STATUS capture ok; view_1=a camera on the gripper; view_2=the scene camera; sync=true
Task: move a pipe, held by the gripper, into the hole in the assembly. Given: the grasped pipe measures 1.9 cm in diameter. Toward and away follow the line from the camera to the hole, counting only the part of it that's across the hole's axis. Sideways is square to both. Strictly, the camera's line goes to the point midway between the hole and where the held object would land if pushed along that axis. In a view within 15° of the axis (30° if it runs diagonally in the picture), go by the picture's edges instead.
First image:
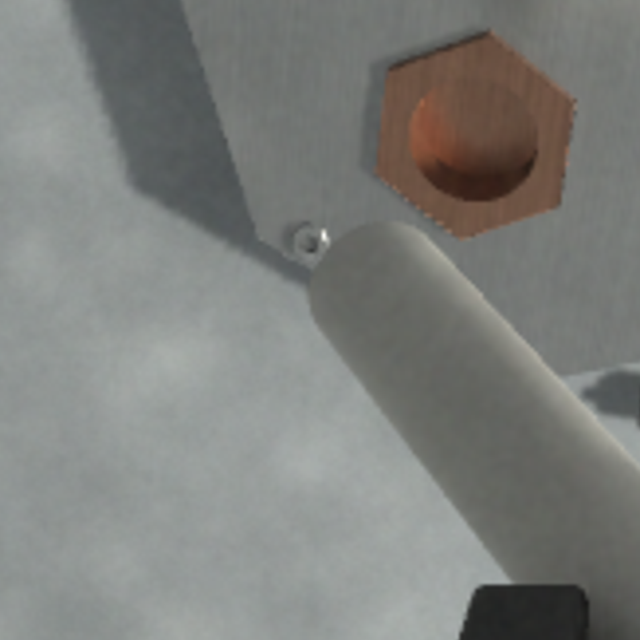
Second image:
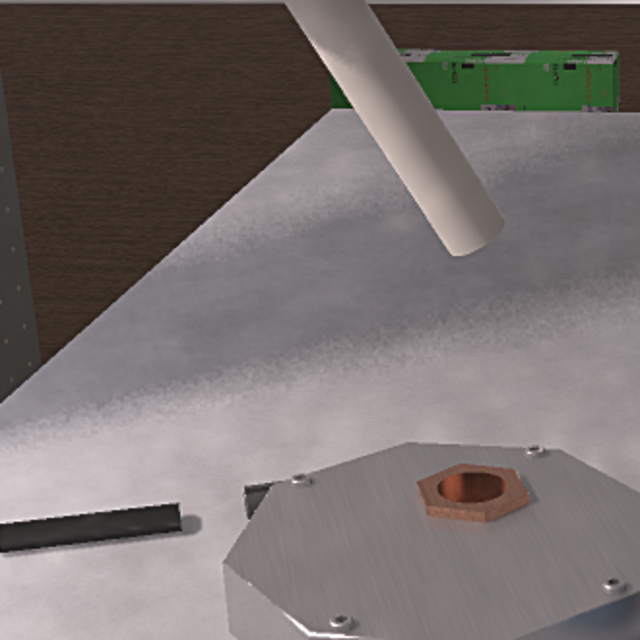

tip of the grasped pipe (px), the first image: (377, 287)
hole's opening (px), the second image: (472, 487)
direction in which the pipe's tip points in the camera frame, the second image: [0.52, 0.76, 0.40]
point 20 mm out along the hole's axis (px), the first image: (459, 176)
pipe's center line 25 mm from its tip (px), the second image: (433, 168)
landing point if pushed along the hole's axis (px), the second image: (486, 492)
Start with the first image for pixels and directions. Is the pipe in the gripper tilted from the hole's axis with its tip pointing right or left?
left
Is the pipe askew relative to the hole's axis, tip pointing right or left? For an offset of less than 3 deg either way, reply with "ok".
left
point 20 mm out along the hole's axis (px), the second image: (469, 429)
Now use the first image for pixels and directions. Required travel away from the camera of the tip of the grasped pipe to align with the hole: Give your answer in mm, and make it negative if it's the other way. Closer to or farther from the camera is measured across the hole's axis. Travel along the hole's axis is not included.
4
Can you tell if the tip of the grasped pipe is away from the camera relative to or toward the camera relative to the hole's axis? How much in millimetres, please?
4 mm toward
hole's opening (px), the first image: (474, 140)
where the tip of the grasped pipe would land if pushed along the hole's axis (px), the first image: (456, 109)
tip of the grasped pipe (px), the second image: (477, 236)
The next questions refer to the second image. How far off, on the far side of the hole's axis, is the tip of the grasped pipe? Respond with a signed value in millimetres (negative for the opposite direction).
-4
